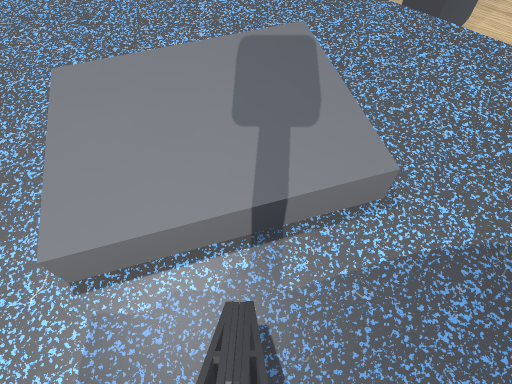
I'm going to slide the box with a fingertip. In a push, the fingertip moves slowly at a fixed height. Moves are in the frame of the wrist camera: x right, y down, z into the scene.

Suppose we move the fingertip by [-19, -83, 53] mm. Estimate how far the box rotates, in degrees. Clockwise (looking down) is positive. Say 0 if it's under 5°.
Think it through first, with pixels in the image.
The push goes from [240, 317] to [211, 135].
In the image, it goes mostly up.
The center of mass is at [206, 129].
The push's line passes through the center of mass.
Pushing up, through the center of mass, slides it with almost no turn.
Answer: 0
